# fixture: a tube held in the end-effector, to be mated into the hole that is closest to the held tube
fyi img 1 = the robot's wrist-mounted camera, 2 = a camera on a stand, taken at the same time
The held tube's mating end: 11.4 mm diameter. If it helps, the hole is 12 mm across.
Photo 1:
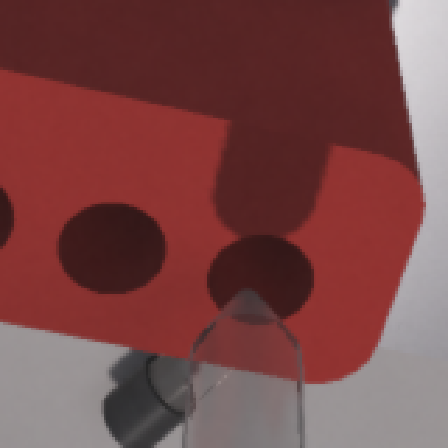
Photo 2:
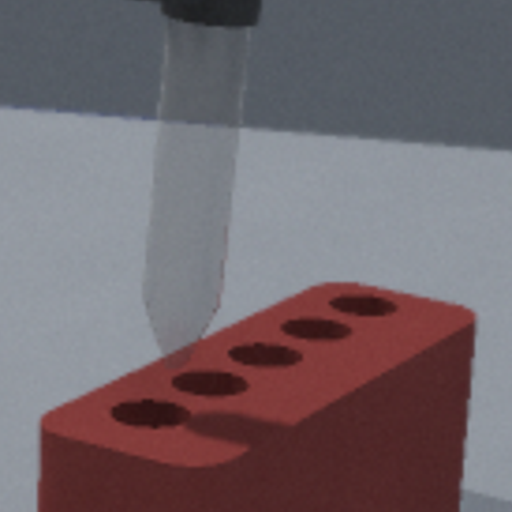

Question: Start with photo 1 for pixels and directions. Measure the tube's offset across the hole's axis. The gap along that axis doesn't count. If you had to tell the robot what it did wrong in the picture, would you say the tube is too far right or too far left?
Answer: I'd say it's too far left.
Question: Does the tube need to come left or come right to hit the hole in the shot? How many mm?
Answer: Right, 1.5 mm
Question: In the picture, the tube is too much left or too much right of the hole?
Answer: Too much left
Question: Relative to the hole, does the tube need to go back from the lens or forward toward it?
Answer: Back from the lens, 2.9 mm.
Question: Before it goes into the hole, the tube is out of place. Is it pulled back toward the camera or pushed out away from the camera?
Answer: Pulled back
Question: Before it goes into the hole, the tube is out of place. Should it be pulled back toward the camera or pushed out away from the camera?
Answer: Pushed out
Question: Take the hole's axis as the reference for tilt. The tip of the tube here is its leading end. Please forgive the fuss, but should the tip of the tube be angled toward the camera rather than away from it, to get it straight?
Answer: Yes
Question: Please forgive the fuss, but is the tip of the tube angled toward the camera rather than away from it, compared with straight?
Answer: No
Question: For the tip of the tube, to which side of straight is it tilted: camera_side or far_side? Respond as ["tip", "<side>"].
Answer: ["tip", "far_side"]
